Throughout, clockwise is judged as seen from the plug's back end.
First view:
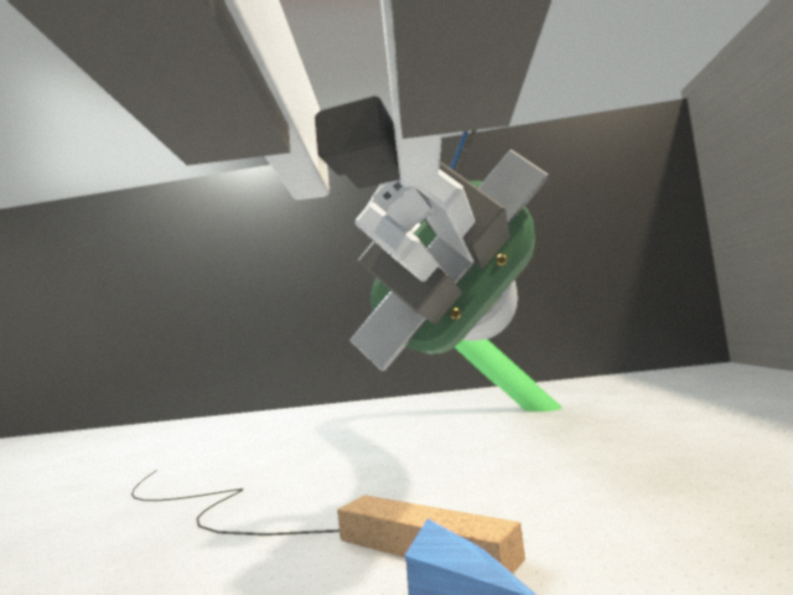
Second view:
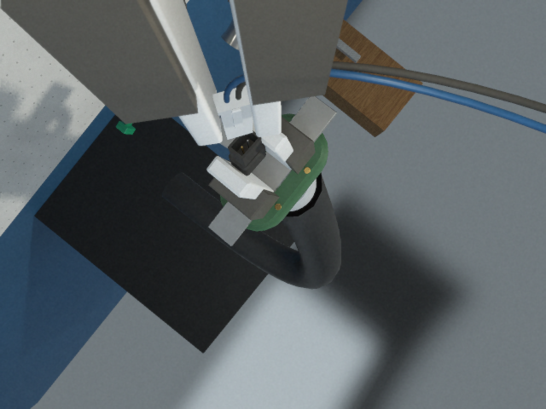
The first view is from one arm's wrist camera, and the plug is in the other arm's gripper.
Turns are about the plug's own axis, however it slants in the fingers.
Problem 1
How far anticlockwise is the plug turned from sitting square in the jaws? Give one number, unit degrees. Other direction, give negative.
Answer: 10
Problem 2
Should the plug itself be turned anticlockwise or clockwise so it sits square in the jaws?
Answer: clockwise
